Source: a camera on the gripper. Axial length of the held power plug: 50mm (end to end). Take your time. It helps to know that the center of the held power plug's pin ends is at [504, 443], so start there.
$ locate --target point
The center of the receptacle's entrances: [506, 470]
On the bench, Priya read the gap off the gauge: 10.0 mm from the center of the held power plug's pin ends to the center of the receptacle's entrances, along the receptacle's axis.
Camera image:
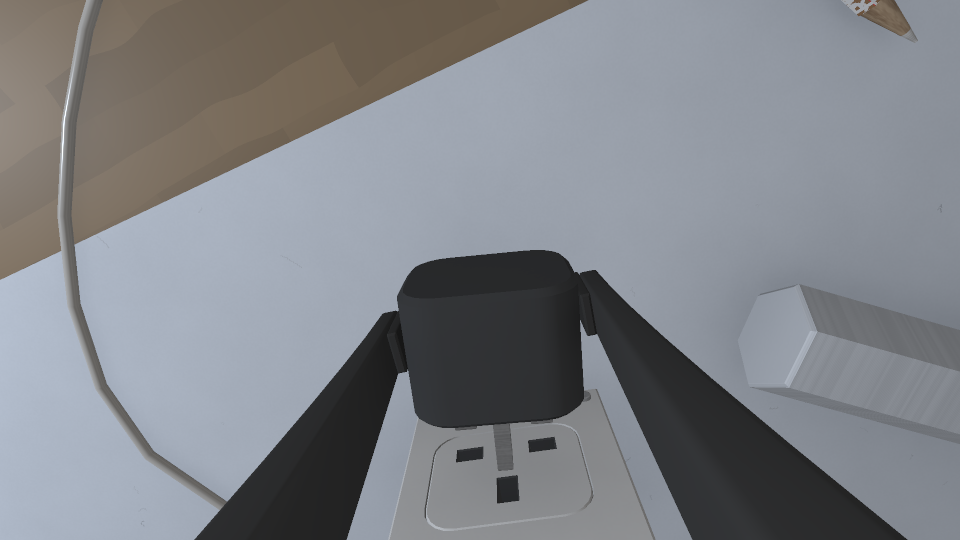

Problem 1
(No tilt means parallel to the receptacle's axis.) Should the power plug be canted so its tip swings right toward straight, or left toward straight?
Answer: Right
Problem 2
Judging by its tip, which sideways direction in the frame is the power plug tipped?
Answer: Left
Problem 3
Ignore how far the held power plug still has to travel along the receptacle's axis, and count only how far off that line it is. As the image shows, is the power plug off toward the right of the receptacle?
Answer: Yes
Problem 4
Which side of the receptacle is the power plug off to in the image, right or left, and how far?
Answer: Right, 1 mm
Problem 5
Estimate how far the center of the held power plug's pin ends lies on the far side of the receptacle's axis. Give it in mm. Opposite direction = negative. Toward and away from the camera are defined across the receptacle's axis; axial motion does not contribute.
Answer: -2
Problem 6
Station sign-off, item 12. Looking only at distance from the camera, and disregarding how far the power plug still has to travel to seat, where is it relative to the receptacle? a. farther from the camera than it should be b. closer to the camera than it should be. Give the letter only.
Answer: b
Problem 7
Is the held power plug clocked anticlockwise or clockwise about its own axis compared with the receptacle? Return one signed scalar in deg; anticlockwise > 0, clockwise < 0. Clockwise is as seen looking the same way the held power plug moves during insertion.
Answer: 0
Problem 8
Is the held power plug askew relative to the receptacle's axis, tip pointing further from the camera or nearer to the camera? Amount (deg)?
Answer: Further, 1 degree
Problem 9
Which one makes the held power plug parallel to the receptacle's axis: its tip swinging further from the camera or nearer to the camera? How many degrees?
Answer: Nearer, 1 degree
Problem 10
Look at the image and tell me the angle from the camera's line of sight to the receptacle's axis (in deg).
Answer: 52 degrees
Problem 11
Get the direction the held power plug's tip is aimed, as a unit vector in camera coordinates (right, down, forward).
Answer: [0.10, 0.96, 0.27]
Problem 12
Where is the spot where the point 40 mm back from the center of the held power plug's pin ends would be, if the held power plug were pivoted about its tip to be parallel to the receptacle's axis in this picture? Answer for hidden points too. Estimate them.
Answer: [480, 309]
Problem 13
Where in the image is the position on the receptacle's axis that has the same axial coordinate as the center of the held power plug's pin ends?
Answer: [501, 440]
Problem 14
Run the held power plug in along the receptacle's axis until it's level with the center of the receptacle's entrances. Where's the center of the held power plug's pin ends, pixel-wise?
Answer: [510, 474]
